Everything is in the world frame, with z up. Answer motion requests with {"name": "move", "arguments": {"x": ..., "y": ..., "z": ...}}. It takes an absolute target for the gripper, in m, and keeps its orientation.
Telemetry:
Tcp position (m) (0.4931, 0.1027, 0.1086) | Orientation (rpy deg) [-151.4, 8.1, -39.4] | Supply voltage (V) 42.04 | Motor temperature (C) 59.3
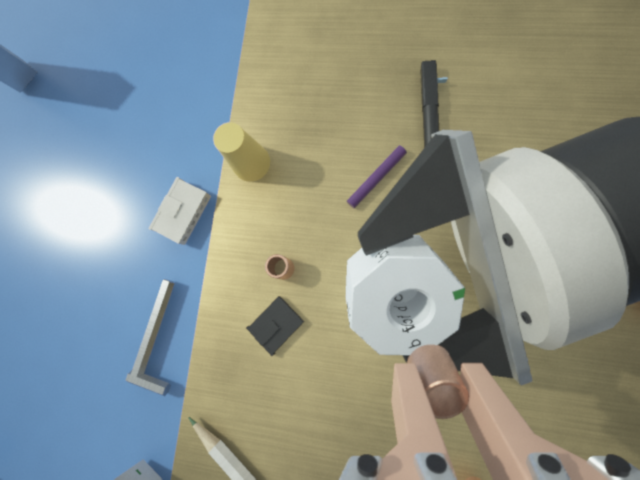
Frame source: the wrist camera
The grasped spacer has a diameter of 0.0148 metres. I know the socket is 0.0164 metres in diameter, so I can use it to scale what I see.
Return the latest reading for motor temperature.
59.3 C
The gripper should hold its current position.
{"name": "move", "arguments": {"x": 0.4931, "y": 0.1027, "z": 0.1086}}
